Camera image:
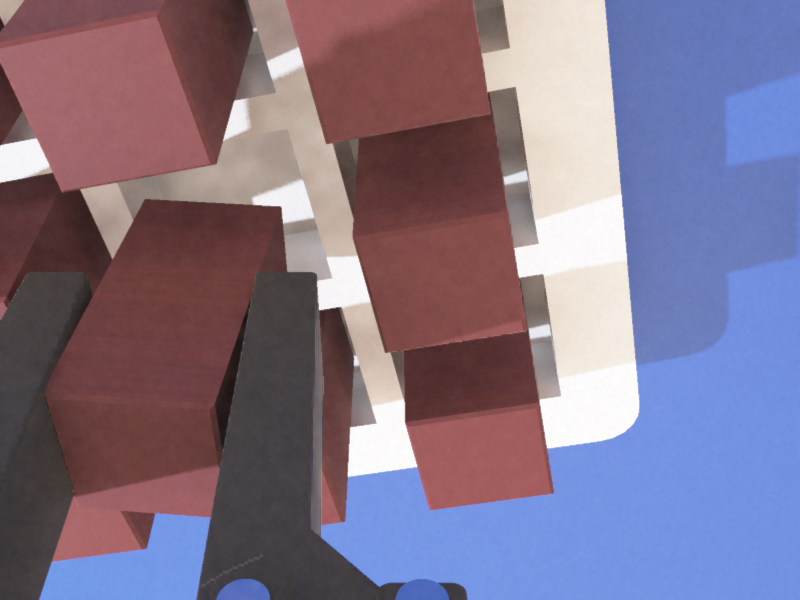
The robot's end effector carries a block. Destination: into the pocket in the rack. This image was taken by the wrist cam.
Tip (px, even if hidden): [221, 256]
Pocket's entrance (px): [225, 222]
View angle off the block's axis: 39.4°
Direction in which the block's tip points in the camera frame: [0.10, -0.62, 0.78]
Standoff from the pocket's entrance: 8.5 mm
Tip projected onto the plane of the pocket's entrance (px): [229, 224]
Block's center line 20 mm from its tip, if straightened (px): [200, 345]
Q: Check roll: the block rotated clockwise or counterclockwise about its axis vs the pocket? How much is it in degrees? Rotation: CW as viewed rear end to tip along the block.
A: 11.6° clockwise
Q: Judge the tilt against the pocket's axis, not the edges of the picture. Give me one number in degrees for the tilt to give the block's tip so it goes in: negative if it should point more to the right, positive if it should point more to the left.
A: +5.1°
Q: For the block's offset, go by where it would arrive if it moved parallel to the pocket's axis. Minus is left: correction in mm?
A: -0.6 mm
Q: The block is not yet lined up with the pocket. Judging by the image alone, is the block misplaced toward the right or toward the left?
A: Toward the right
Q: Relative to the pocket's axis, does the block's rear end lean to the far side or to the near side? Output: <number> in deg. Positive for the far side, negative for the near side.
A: 2.6
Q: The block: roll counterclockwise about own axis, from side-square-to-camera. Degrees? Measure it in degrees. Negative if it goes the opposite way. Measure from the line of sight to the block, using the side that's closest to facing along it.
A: 23.1
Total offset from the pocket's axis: 0.6 mm
